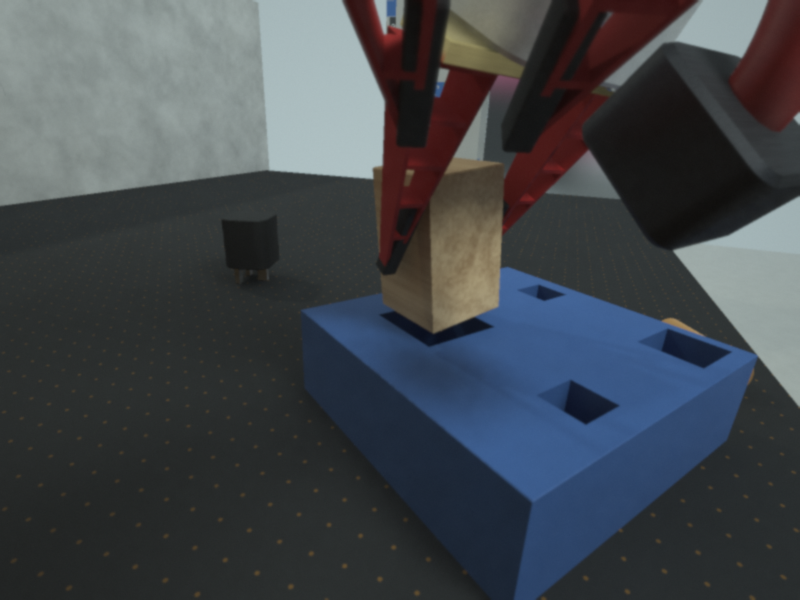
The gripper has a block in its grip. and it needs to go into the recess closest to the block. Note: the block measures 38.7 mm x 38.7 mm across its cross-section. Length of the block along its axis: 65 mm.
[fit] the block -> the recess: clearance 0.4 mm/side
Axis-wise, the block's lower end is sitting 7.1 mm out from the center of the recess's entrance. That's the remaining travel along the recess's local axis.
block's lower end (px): (439, 306)
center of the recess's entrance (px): (435, 320)
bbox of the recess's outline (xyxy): [378, 299, 495, 347]
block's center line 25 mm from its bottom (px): (438, 256)
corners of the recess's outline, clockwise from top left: (378, 314), (440, 299), (495, 326), (428, 347)
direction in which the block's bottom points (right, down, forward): [0.05, 0.90, 0.42]
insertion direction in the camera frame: [-0.04, 0.93, 0.37]
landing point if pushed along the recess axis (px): (438, 319)
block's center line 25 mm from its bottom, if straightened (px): (443, 255)

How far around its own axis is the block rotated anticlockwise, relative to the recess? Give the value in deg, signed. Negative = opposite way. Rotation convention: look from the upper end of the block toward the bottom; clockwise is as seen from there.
0

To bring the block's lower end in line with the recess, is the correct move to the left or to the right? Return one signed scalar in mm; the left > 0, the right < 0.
1.3

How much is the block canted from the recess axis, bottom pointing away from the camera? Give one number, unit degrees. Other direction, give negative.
4
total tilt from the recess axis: 6 degrees
